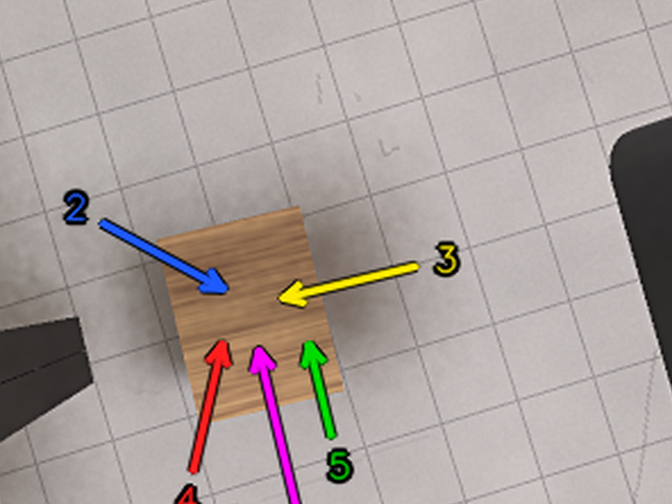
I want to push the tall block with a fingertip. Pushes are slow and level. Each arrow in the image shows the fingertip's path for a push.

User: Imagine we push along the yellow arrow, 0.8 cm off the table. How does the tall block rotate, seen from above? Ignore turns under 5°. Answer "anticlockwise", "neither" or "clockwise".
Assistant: neither
